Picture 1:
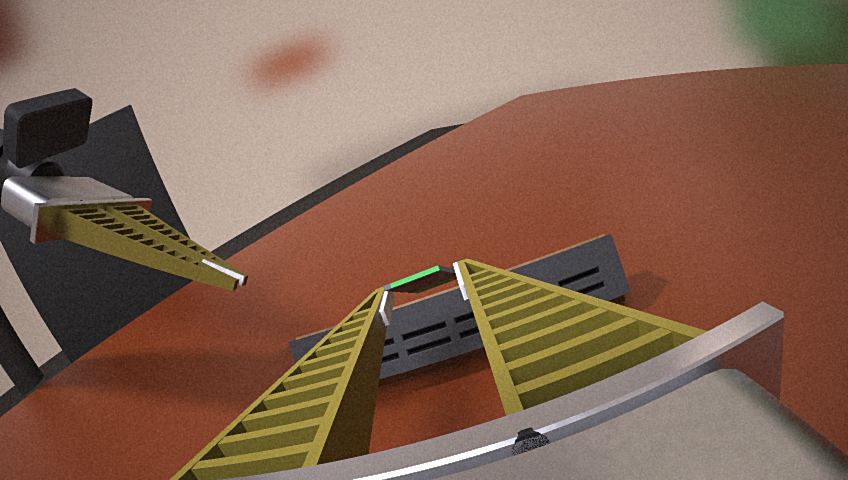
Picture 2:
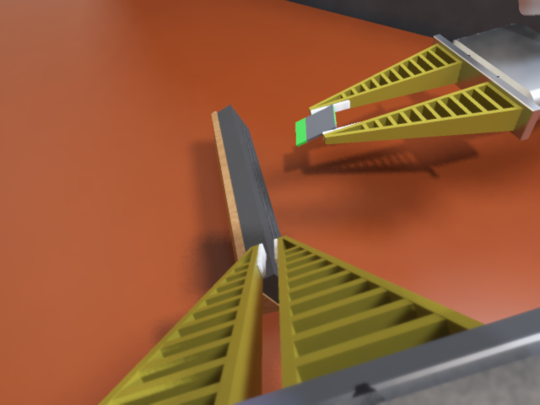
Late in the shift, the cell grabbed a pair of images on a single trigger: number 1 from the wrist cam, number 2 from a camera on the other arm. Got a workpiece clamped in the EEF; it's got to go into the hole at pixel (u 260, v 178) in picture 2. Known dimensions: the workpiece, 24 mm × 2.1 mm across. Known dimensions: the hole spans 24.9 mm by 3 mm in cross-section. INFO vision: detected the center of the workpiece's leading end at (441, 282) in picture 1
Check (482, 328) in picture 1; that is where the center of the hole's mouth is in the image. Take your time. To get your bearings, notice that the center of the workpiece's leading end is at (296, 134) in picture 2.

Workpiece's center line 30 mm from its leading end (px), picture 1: (412, 278)
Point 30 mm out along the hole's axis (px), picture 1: (484, 334)
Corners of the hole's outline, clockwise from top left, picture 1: (459, 333), (502, 318), (504, 324), (461, 338)
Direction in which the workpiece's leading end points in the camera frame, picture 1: [0.39, 0.14, 0.91]
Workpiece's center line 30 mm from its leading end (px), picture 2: (332, 117)
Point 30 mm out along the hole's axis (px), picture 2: (290, 161)
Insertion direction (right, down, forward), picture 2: [-0.86, 0.46, 0.22]
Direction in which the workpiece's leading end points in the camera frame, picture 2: [-0.82, 0.31, 0.48]
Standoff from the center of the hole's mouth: 4.69 cm
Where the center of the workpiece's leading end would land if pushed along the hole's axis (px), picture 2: (244, 164)
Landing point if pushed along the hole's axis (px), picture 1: (446, 283)
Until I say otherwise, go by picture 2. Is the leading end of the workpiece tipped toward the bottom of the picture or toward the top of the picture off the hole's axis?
Up
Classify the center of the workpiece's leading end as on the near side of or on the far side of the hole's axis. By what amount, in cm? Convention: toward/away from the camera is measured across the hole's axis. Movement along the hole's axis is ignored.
Near side, 2.73 cm
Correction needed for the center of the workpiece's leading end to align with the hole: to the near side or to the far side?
Far side
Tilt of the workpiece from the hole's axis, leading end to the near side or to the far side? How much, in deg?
Far side, 17°
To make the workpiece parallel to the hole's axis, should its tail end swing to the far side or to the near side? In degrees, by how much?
Far side, 17°
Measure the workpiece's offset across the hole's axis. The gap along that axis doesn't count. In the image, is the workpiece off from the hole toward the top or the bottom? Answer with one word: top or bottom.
top
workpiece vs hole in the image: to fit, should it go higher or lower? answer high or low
low
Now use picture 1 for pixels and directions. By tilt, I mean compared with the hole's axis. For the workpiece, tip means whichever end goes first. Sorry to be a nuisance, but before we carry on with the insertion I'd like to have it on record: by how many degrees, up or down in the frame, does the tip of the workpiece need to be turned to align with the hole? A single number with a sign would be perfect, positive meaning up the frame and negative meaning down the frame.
+2°
